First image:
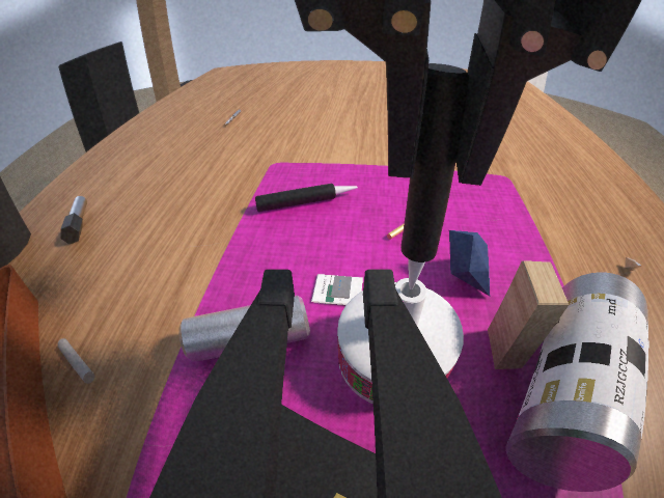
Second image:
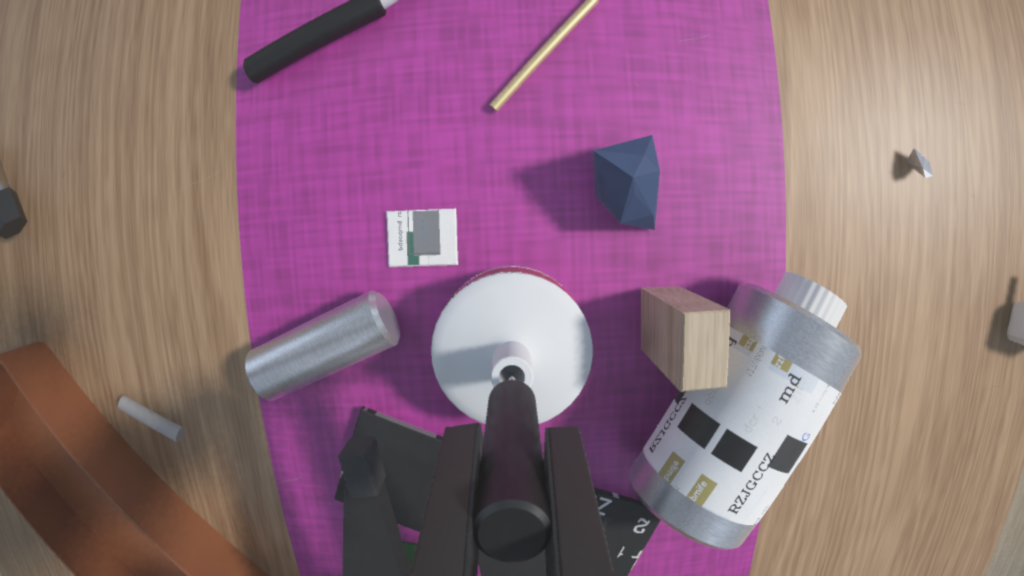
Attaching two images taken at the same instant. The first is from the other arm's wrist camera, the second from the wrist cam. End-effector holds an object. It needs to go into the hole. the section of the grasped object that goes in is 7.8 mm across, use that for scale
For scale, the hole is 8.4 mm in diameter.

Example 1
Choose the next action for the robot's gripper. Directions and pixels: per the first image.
It's lined up and straight, so slide it straight in.
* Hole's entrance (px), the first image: x=410, y=289
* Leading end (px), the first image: x=411, y=288
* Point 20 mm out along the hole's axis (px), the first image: x=418, y=253
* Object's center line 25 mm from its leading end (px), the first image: x=420, y=240
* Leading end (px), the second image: x=511, y=378
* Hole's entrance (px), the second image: x=511, y=377
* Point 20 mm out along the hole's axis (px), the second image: x=511, y=399
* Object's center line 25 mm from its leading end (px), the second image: x=511, y=407
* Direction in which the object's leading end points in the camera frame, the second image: [0.00, -0.14, 0.99]
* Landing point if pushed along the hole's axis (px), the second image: x=511, y=377
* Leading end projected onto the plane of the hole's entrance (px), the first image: x=410, y=289
